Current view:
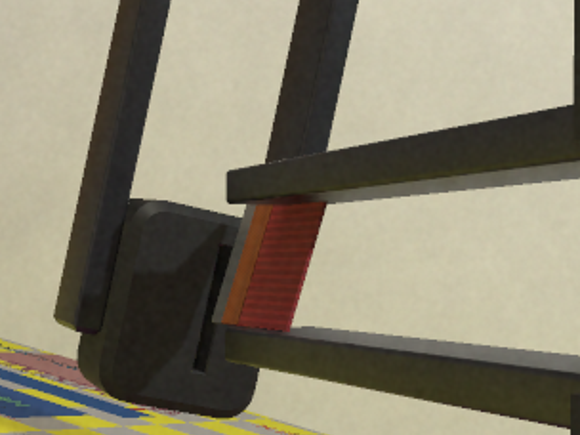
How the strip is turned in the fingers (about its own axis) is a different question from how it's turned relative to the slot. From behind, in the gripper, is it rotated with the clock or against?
with
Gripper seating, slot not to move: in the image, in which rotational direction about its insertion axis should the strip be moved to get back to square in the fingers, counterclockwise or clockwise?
Counterclockwise
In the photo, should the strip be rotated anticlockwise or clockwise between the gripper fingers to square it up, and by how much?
It should be rotated 18° anticlockwise between the fingers.
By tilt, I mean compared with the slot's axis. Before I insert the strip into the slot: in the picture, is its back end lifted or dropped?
Lifted
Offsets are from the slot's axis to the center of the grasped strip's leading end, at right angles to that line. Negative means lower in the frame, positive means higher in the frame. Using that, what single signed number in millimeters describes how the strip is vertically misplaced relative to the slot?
+7.8 mm
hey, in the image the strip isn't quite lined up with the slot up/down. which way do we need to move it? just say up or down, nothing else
down
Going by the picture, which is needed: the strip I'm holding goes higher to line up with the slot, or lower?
lower
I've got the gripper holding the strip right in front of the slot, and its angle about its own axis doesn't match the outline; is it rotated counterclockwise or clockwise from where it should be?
It's rotated 6° clockwise from where it should be.
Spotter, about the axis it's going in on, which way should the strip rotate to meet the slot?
Counterclockwise
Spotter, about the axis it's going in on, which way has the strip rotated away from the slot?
Clockwise
